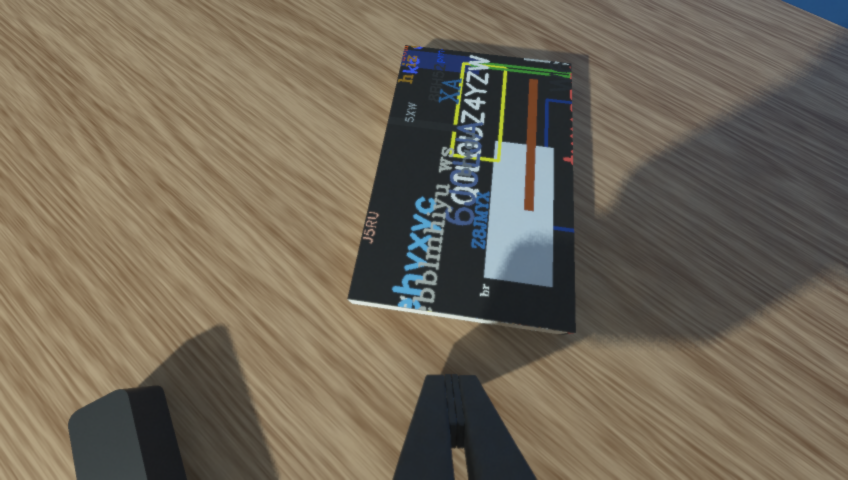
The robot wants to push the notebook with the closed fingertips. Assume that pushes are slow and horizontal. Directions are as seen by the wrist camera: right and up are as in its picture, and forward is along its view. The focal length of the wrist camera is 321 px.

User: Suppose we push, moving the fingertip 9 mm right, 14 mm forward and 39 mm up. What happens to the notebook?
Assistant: It slides along with almost no turn.

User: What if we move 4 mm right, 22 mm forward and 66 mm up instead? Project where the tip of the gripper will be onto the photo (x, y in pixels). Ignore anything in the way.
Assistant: (455, 205)
